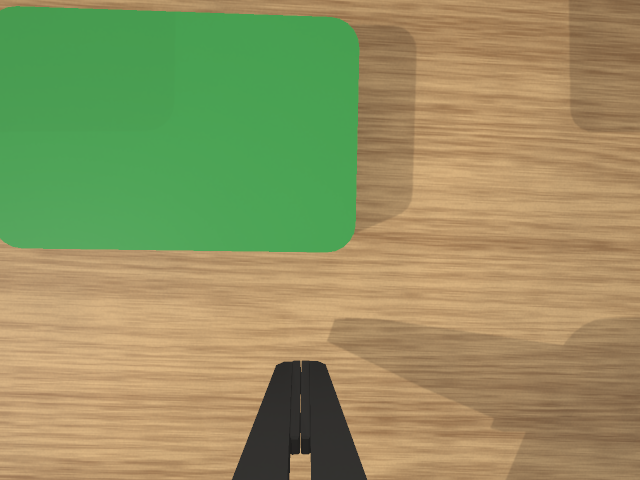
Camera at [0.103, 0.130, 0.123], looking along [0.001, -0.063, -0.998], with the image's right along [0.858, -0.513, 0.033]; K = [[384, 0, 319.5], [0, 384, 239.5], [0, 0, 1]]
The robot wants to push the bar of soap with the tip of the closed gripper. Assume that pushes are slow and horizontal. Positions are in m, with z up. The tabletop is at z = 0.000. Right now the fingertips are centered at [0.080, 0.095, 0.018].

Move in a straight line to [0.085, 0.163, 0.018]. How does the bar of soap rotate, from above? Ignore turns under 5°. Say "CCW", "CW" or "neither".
neither

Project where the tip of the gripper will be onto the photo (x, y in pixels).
[185, 146]

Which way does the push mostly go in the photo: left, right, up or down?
up

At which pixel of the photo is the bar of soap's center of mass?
[192, 143]

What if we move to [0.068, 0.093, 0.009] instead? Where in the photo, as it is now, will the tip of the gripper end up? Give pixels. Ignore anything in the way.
[271, 381]

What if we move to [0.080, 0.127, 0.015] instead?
[241, 267]
